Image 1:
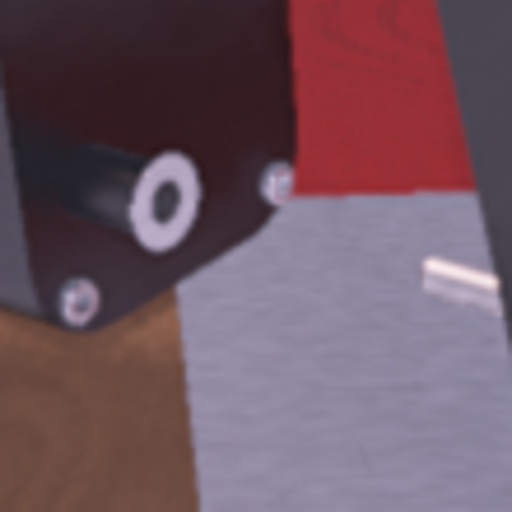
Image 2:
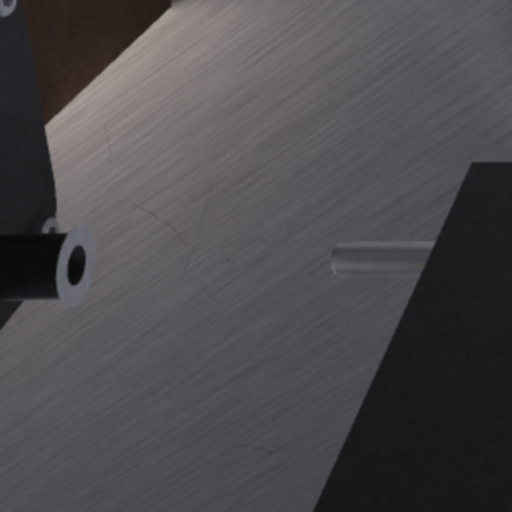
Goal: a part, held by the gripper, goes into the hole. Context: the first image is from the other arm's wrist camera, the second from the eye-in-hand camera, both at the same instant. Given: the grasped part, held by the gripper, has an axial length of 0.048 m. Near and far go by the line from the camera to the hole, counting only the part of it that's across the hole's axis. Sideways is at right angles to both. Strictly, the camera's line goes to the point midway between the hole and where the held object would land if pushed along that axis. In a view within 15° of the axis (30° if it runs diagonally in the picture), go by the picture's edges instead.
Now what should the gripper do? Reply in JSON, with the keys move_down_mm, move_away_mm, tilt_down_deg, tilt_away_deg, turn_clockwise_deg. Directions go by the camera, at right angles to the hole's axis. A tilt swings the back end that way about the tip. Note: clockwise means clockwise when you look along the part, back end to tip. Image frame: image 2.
{"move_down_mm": -0.2, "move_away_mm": 0.2, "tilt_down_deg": -2, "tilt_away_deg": -1, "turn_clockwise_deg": 0}
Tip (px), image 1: (430, 272)
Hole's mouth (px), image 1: (165, 202)
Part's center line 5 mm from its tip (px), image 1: (475, 285)
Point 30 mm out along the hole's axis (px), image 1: (412, 270)
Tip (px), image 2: (333, 258)
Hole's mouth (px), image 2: (76, 265)
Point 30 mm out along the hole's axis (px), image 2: (318, 257)
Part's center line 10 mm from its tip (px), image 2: (414, 258)
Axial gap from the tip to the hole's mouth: 32.0 mm
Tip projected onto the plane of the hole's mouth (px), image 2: (75, 266)
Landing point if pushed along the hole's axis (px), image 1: (165, 199)
